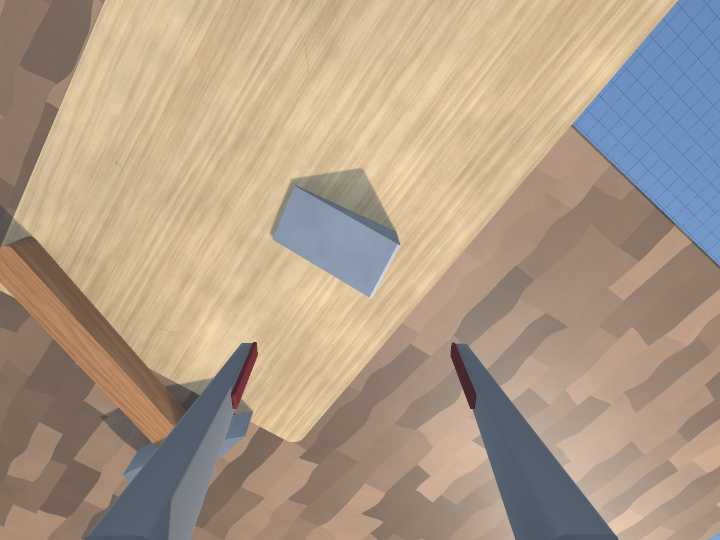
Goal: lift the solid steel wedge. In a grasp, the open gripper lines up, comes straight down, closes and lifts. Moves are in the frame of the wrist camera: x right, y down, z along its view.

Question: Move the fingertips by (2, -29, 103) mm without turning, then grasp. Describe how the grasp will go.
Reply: It slips out of the fingers as they lift.

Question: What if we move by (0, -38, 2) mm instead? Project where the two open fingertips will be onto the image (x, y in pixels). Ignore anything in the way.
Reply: (258, 257) and (449, 258)

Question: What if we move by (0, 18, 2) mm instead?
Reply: (258, 389) and (449, 390)

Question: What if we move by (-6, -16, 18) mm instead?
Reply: (254, 305) and (429, 306)

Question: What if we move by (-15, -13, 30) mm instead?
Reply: (242, 310) and (406, 311)
